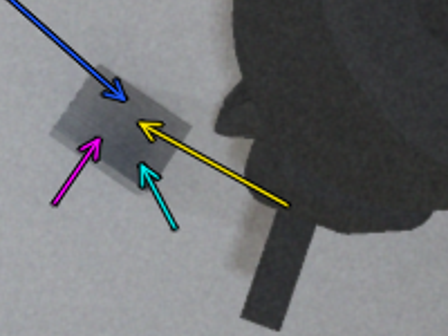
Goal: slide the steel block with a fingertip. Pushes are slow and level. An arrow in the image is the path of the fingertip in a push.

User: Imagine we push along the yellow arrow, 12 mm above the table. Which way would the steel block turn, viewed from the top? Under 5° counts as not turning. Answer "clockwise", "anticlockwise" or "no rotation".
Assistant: anticlockwise
